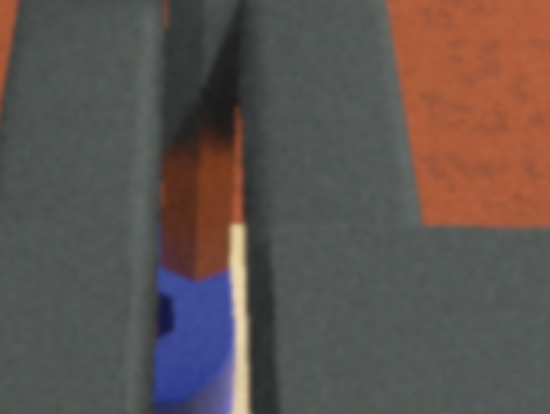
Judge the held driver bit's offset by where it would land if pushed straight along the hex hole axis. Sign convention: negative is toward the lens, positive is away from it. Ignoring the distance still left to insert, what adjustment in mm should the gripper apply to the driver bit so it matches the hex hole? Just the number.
1.5
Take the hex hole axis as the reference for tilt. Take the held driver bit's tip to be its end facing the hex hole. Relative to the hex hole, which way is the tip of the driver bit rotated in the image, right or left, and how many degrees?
Left, 2 degrees
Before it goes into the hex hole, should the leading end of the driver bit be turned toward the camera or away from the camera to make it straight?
away
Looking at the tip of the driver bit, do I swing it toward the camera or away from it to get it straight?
Away
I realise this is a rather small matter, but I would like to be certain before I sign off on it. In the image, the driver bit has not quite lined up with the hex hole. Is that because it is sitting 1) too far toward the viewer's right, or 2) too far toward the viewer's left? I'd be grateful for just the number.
1
